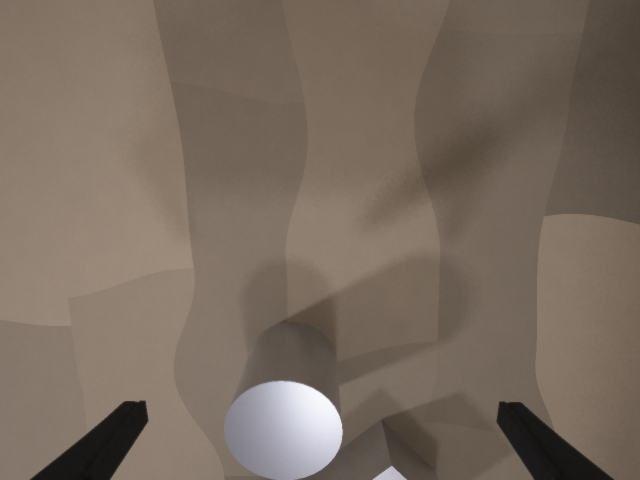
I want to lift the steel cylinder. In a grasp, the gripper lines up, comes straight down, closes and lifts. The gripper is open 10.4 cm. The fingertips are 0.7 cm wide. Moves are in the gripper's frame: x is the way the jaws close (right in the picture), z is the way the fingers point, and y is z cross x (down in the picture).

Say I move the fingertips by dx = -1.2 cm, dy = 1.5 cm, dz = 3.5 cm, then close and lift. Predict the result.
It's held firmly, and lifts cleanly.

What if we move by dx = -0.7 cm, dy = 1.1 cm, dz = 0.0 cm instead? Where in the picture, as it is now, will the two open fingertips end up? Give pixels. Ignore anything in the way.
[128, 439] and [468, 441]

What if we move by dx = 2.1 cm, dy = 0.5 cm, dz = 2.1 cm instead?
[234, 380] and [523, 381]
